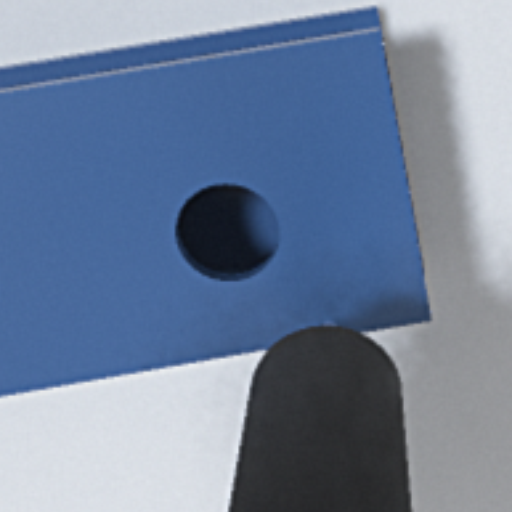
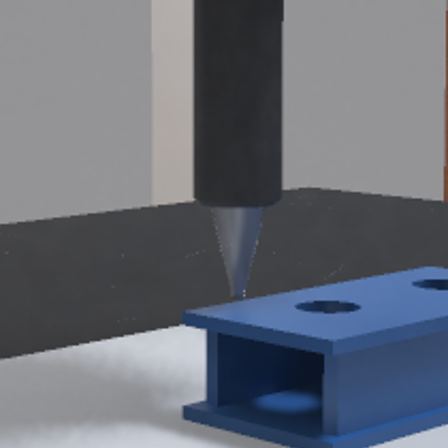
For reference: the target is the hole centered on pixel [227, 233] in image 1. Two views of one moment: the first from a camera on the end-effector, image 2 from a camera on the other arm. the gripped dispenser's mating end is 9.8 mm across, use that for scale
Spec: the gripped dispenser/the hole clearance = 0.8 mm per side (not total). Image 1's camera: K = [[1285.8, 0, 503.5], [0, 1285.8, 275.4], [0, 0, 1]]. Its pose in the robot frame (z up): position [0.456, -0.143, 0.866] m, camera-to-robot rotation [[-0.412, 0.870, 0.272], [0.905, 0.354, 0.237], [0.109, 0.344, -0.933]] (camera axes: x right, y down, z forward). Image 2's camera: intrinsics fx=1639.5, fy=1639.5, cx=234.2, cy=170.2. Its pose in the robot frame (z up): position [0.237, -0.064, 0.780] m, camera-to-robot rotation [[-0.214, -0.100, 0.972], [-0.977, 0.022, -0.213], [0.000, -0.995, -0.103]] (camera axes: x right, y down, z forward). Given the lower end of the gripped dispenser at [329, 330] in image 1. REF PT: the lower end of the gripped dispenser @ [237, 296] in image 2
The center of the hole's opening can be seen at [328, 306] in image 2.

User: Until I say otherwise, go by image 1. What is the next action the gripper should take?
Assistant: Move the gripped dispenser 12.7 mm left and 9.2 mm to the near side. Then push it straight in.
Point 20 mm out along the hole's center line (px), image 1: [208, 298]
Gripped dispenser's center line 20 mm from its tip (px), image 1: [325, 407]
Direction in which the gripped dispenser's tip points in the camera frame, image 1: [-0.11, -0.34, 0.93]
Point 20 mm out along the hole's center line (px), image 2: [328, 190]
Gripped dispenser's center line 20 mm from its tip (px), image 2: [238, 181]
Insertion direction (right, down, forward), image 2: [0.00, 0.99, 0.10]
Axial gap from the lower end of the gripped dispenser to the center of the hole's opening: 1.3 mm
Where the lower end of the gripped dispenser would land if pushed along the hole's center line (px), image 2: [237, 303]
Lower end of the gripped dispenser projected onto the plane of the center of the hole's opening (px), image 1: [329, 325]
